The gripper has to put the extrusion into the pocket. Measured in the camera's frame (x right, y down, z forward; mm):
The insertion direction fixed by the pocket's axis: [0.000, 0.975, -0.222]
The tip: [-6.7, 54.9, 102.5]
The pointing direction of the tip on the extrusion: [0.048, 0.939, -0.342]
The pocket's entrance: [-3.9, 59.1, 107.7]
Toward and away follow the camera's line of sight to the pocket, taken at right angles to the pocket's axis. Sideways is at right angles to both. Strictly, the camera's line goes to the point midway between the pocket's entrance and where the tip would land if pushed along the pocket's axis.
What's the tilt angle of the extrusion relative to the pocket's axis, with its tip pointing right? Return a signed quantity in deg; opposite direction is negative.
+2
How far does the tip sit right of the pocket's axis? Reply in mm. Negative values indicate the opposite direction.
-3
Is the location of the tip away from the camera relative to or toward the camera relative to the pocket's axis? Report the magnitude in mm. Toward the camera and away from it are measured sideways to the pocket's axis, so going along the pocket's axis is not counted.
6 mm toward
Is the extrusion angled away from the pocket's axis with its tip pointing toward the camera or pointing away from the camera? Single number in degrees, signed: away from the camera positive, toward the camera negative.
-7
